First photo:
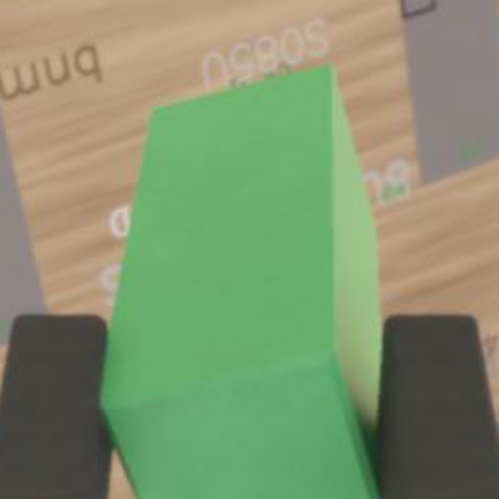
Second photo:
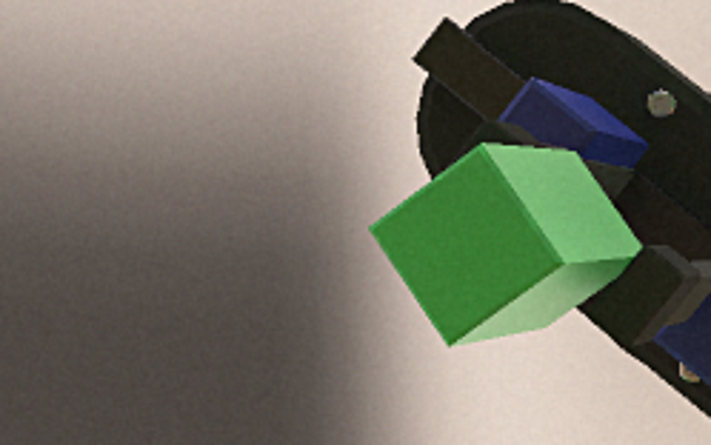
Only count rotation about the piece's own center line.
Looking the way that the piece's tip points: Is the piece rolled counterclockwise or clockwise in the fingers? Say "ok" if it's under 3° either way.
counterclockwise
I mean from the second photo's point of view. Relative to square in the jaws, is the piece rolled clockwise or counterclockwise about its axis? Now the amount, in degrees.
15.9° clockwise
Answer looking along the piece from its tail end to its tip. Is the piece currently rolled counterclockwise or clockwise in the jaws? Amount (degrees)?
15.9° counterclockwise
